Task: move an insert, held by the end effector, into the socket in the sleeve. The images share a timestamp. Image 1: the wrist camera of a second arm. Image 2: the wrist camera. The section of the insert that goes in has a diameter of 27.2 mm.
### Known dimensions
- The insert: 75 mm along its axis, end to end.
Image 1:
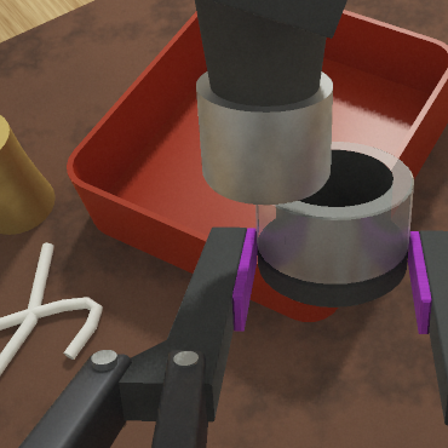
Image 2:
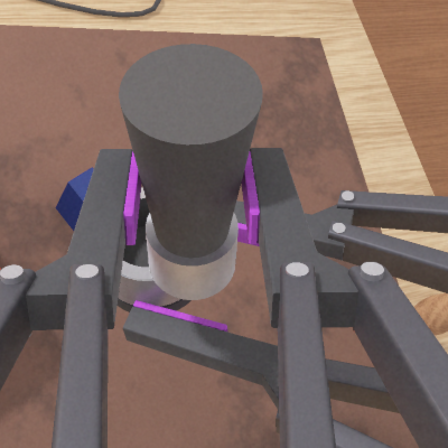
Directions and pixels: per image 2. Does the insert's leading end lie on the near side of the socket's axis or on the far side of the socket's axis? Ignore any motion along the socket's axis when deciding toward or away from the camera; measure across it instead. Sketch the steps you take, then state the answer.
Image 2: tip at [192, 264], socket at [149, 231]
Image 1: tip at [267, 174], socket at [334, 176]
Let g be the gap along the axis, d the offset away from image 2's camera, and s the offset to the right in image 2
s ≈ 13.5 mm
In image 2 it looks -11.6 mm out along the axis: 0.57 g + 0.82 d - 0.04 s = -11.6
In image 1 it looks 0.2 mm out along the axis: 0.88 g + 0.19 d - 0.44 s = 0.2
Solving: g = 11.6 mm, d = -21.6 mm
Answer: near side
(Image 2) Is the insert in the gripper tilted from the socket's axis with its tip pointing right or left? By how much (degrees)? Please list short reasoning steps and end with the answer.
Tip at [192, 264]
50 mm back along its center line: [191, 160]
If it were straight, that would be at [191, 162]
The difference has a component of 0.3 px right
At about 3.83 px/mm, that's 0.3 / 3.83 = 0.1 mm
Its back end leans asin(0.1 / 50) = 0° that way
Answer: 0°
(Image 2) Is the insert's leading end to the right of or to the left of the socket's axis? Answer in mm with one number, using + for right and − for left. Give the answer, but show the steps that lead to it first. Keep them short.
Tip at [192, 264], socket at [149, 231]
Gap along the axis ≈ 11.6 mm
Pushed straight in, it lands at [192, 283]
Its miss has a component of 40.2 px right
Scale that way ≈ 2.98 px/mm
Offset = 40.2 / 2.98 = 13.5 mm
Answer: +13.5
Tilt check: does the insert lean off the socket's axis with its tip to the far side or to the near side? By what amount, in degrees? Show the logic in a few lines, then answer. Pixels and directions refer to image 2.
If it were straight, the insert would be seen about 32° from end-on
It's seen about 33° from end-on
Its back end leans 33 - 32 = 1° to the far side, so its tip points to the near side
Answer: near side, 1°
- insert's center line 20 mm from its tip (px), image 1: [265, 85]
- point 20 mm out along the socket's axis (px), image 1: [335, 99]
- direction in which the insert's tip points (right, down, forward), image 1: [-0.04, 0.82, 0.57]
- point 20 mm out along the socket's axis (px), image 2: [146, 196]
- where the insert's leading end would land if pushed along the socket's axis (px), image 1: [268, 220]
